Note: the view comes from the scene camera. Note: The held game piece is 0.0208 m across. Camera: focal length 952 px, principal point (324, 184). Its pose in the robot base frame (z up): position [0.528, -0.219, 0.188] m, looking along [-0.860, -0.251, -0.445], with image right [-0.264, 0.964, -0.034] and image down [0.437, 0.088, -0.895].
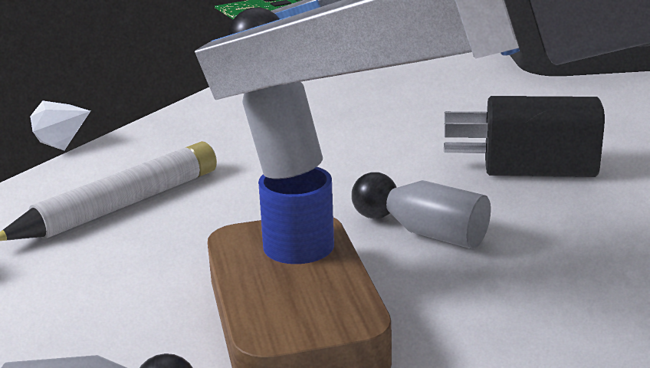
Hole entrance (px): (295, 180)
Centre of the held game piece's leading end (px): (293, 166)
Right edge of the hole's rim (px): (326, 178)
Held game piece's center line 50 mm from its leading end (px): (253, 23)
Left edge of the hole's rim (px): (263, 181)
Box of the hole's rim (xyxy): [263, 166, 326, 194]
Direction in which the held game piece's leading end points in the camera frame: [0.24, 0.91, 0.34]
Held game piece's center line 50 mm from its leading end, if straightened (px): (285, 22)
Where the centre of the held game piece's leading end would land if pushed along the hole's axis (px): (294, 177)

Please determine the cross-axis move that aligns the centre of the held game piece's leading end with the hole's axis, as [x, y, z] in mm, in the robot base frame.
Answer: [1.6, 0.9, 0.0]

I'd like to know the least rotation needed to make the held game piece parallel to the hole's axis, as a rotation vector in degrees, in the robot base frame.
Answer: [-13, 2, 0]

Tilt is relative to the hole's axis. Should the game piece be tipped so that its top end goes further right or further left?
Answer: right

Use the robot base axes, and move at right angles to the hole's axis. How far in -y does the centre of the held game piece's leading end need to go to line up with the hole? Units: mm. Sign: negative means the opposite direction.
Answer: -0.9

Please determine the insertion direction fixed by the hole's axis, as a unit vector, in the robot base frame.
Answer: [0.00, 0.00, -1.00]

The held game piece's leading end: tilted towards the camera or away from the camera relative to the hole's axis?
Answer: Towards

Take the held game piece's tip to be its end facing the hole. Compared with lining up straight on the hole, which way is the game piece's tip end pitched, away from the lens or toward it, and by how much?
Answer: Toward the lens, 6°

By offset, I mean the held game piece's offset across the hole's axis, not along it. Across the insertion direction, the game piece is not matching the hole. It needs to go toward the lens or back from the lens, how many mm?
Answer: Toward the lens, 1.8 mm.
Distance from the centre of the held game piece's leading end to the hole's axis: 1.9 mm
